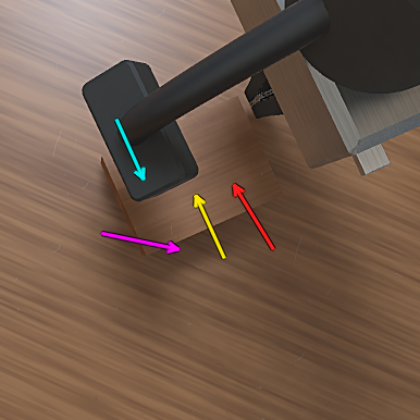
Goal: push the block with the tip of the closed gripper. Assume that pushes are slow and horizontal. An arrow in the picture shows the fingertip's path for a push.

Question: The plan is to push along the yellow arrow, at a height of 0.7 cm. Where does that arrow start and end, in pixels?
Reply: From (223, 257) to (196, 196)

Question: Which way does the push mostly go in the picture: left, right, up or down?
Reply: up

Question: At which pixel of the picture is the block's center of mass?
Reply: (187, 178)

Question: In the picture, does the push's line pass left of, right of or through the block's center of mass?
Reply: Through it

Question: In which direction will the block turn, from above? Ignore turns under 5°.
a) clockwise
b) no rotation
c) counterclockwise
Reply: b
